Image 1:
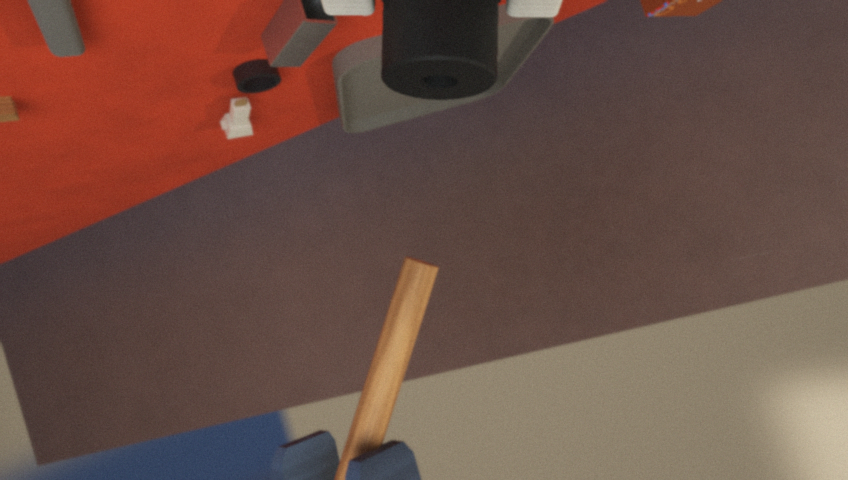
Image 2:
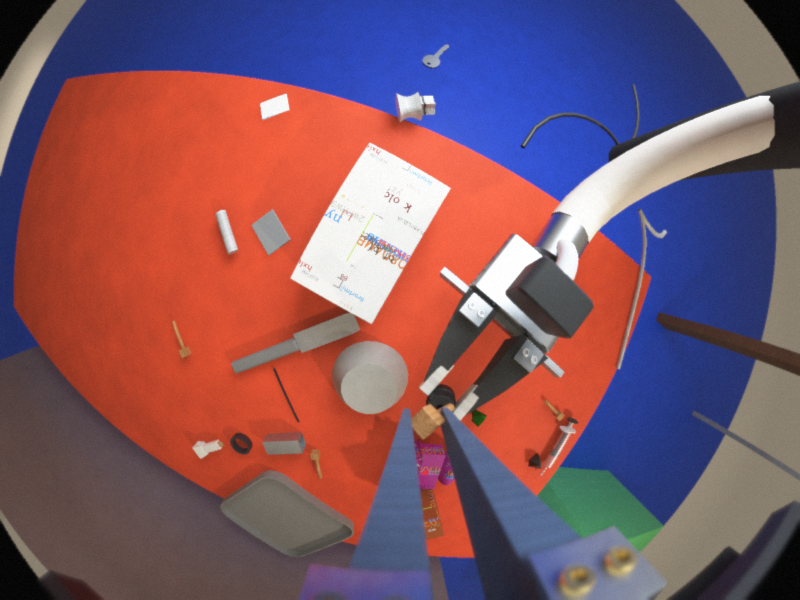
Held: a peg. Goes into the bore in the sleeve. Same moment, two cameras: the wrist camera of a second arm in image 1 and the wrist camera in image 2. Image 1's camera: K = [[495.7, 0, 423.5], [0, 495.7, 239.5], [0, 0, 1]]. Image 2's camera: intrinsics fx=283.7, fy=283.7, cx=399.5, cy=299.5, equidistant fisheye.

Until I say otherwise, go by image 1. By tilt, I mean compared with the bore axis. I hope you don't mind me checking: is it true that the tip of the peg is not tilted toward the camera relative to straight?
No
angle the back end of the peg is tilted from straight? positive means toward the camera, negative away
-4°
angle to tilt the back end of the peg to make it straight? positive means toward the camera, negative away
+4°
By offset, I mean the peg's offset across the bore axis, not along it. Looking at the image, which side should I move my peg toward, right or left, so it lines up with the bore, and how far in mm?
Right, 2 mm
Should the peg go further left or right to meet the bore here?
right
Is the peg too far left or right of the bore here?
left
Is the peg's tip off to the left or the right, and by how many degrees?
The right, 16°
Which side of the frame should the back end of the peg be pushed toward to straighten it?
Right
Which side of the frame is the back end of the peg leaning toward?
Left
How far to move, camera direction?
11 mm away from the camera.
